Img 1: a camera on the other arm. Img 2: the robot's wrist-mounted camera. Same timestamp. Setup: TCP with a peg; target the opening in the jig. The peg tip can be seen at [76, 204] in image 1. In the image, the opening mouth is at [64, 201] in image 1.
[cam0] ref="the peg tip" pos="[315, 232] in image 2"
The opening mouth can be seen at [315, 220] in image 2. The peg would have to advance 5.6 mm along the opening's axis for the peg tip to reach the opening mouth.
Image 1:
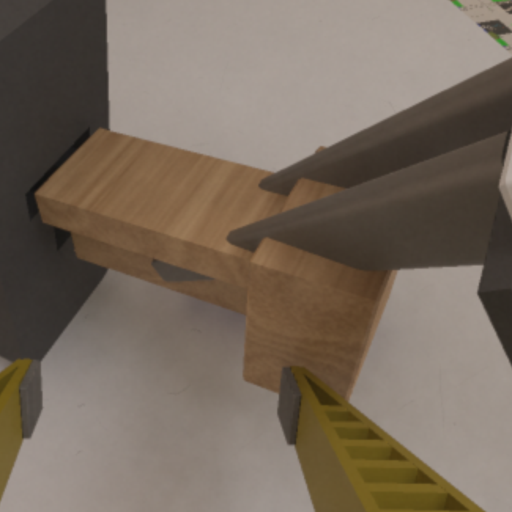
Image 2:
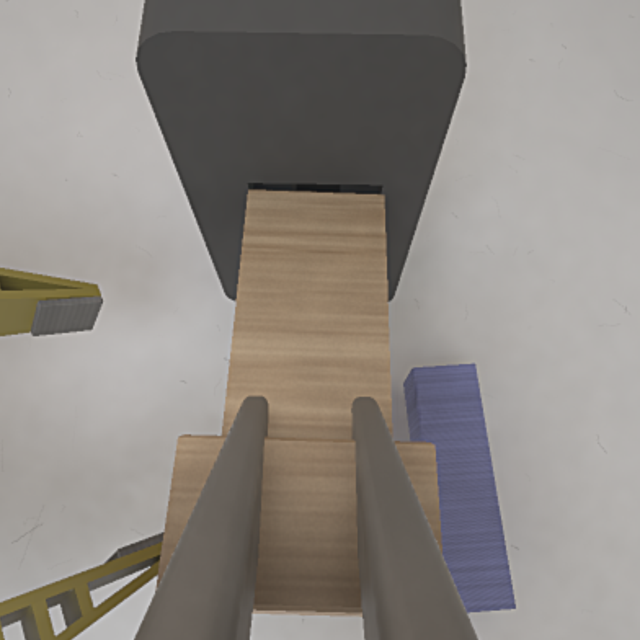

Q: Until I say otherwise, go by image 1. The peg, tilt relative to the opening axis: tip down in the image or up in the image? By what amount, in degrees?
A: Down, 5°

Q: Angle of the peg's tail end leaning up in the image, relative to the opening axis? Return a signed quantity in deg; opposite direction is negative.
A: 5

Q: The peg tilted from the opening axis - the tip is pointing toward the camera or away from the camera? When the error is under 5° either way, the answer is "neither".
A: Away

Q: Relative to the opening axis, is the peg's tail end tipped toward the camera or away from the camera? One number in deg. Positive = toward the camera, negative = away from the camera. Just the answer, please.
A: 7
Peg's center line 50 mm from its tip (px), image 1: [193, 240]
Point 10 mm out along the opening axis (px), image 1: [86, 210]
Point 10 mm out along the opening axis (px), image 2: [315, 246]
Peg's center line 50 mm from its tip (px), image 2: [310, 365]
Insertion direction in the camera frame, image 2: [0.01, -0.95, 0.31]
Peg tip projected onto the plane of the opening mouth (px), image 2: [315, 218]
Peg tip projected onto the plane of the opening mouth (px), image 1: [63, 198]

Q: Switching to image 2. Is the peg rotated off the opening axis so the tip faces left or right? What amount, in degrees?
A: Right, 1°
